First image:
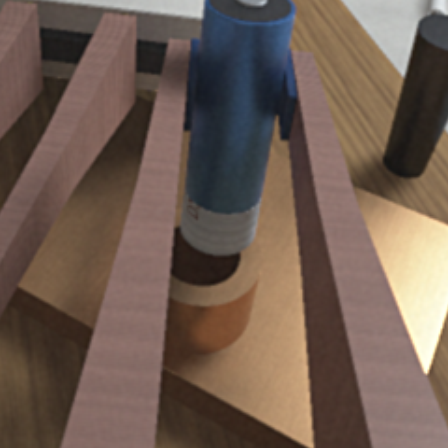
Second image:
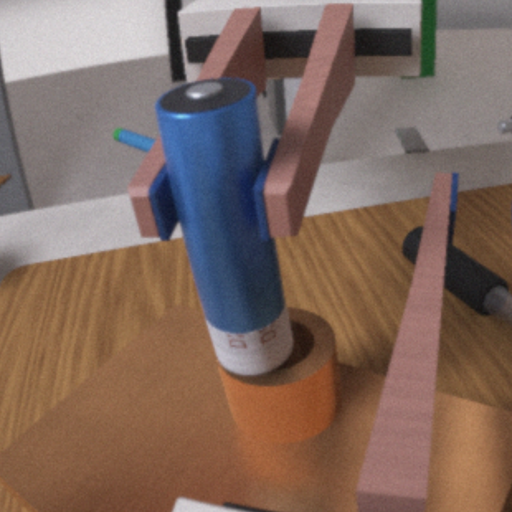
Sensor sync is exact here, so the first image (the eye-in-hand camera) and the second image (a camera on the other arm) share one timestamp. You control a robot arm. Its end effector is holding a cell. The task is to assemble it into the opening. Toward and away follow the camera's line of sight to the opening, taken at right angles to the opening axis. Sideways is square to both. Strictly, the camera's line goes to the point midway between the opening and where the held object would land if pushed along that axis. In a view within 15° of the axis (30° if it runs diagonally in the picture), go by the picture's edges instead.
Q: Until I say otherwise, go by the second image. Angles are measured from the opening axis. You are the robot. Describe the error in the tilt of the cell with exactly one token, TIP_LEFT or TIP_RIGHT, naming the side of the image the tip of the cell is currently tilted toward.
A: TIP_RIGHT
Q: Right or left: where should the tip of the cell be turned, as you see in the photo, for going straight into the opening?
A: left
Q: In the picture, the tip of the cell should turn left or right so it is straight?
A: left
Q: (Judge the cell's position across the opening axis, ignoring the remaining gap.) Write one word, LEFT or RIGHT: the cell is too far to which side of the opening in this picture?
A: LEFT
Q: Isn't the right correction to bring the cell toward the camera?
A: No
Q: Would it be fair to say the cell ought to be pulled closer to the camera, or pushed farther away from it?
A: pushed
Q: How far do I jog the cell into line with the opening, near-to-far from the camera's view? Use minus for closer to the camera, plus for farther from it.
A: +4.5 mm
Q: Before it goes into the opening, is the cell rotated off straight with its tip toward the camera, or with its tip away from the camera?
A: It's rotated with its tip away from the camera.
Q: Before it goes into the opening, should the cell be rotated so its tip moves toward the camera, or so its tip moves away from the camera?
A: It should be rotated so its tip moves toward the camera.
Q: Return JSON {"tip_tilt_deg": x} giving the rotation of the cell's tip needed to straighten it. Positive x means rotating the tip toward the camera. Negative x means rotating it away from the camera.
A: {"tip_tilt_deg": 5}
